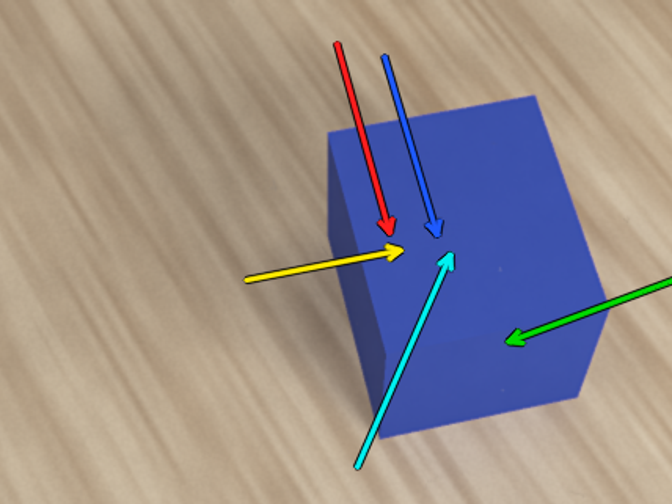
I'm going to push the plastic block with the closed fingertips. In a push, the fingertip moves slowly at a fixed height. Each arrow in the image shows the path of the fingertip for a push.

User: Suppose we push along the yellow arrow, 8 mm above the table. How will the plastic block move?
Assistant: It slides, and turns clockwise by about 25° (seen from above).
